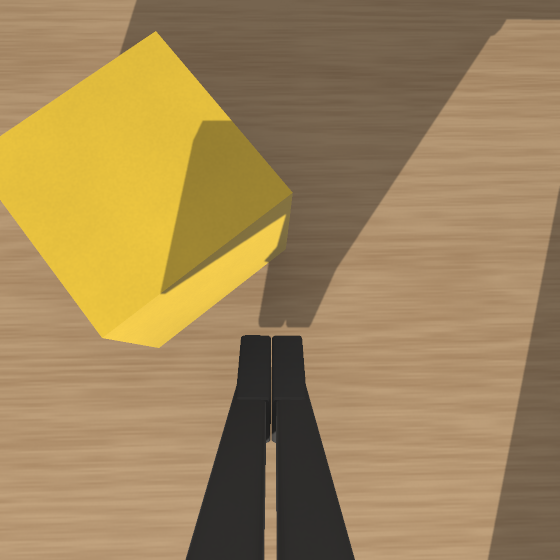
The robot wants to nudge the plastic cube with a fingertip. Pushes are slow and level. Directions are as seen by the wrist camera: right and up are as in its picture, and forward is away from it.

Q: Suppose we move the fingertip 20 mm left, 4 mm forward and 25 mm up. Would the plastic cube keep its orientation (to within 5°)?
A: Yes
